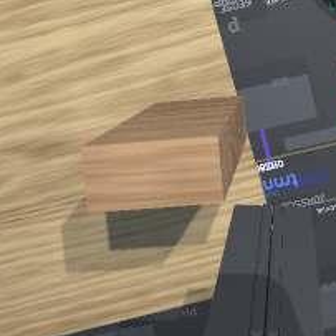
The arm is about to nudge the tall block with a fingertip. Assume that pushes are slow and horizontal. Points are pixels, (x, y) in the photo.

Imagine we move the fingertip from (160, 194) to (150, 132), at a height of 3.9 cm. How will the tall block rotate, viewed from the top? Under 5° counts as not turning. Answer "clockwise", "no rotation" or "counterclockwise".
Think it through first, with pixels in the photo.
In the photo, it goes mostly up.
The center of mass is at (182, 141). Projected to the push's height, it's at (189, 134).
The push's line passes left of the center of mass.
Pushing up, left of the center of mass, turns it clockwise.
Answer: clockwise
